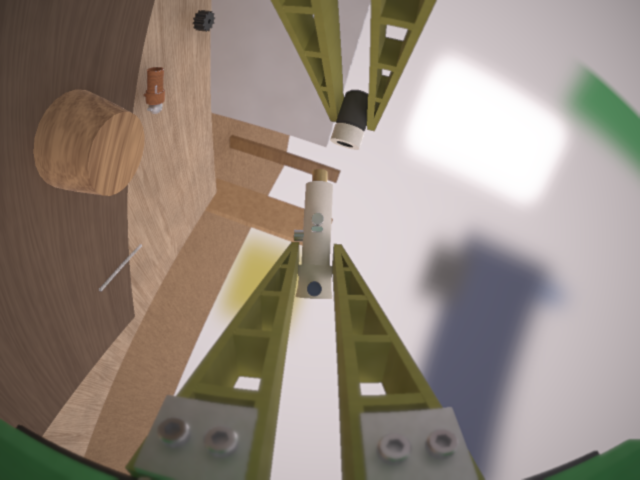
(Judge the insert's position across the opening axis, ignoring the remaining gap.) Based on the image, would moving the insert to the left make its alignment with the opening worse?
Yes
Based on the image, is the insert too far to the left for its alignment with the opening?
Yes
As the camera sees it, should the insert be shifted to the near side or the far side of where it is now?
the near side
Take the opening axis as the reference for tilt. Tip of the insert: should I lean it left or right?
Right.
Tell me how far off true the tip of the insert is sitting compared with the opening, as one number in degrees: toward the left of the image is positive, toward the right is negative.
14°
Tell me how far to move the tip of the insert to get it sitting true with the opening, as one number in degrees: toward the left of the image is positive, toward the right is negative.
-14°
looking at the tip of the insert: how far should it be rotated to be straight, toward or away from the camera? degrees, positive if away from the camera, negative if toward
-13°
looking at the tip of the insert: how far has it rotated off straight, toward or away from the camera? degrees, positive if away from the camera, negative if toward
+13°
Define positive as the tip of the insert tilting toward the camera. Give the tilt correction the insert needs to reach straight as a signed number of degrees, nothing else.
13
